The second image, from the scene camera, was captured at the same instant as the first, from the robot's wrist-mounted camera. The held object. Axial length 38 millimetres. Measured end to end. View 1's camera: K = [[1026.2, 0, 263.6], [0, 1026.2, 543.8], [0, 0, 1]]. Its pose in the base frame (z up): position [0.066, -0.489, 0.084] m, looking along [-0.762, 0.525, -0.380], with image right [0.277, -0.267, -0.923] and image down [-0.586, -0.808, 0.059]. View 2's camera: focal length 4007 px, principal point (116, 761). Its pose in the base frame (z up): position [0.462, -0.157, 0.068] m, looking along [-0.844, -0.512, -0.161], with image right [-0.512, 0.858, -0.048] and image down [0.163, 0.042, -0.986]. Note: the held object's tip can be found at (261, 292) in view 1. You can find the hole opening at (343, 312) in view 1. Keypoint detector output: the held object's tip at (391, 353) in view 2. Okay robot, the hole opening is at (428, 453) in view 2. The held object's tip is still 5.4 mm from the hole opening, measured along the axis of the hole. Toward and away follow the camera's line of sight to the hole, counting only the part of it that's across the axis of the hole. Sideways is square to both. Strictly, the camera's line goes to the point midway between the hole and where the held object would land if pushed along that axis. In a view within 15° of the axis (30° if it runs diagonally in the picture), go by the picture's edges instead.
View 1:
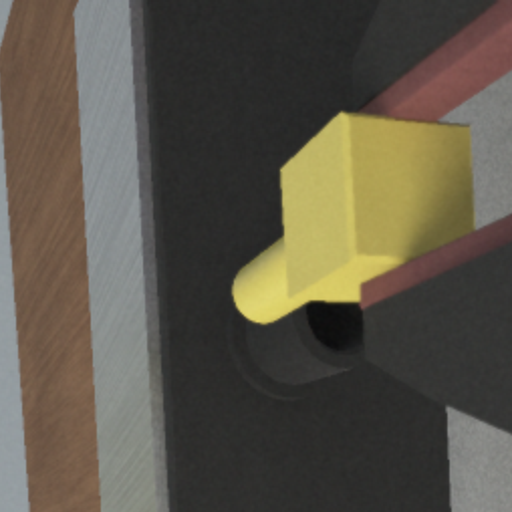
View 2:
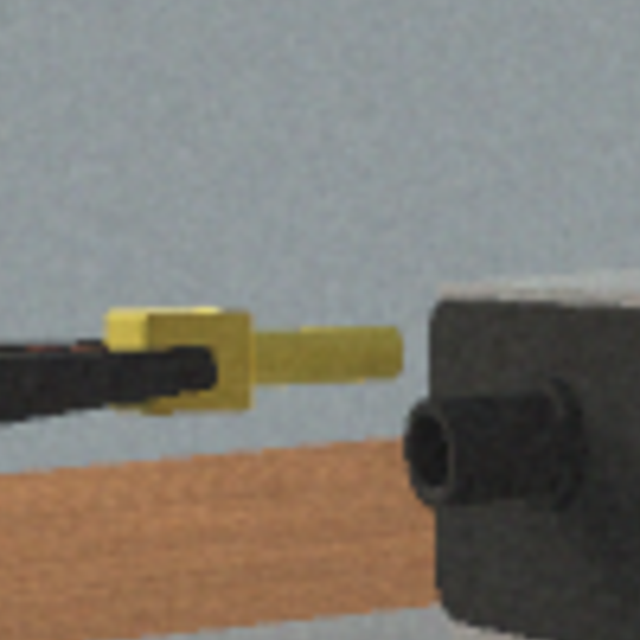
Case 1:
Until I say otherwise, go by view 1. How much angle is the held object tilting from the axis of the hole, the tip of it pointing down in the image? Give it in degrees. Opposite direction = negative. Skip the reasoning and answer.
1.8
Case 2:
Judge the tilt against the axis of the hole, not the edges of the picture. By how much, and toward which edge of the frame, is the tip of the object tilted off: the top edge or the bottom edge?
1.8° toward the bottom edge
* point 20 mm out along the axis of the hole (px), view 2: (292, 465)
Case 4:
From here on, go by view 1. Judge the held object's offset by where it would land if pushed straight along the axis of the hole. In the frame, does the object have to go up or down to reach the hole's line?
It has to go down in the frame.
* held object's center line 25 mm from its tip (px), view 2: (219, 359)
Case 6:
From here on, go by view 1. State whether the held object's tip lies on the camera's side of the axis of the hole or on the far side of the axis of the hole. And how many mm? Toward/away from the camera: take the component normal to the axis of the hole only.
camera's side, 12 mm
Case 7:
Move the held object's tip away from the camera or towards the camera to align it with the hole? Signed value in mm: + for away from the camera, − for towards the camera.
12
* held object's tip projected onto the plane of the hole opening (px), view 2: (428, 350)
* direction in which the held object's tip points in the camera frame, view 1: [-0.35, 0.00, 0.94]
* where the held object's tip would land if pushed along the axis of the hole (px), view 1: (245, 301)
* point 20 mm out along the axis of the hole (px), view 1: (422, 277)
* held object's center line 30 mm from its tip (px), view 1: (371, 218)
